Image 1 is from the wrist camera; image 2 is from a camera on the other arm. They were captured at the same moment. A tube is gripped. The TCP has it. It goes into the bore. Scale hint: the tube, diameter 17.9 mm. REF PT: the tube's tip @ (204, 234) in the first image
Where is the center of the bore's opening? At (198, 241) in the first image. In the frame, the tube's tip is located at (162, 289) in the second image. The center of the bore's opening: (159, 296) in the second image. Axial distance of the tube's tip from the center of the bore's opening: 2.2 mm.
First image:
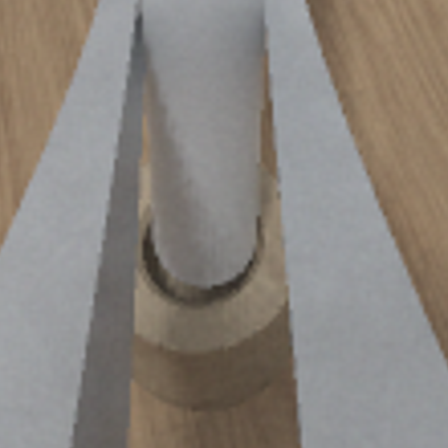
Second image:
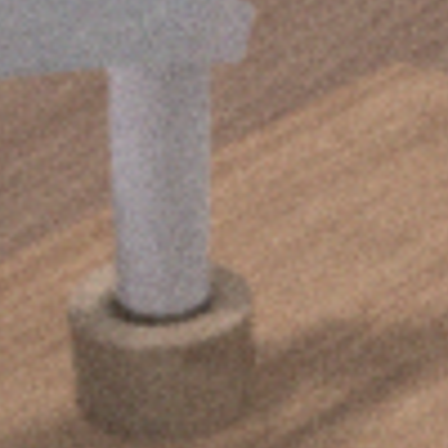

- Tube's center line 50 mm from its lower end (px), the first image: (203, 53)
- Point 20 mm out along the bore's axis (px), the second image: (153, 203)
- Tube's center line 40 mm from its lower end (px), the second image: (159, 97)
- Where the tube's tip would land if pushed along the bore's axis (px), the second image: (162, 299)
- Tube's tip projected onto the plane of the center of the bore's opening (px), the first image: (205, 240)
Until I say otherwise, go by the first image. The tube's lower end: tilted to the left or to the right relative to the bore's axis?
Left
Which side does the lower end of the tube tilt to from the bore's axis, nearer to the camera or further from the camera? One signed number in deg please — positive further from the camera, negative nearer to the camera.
0
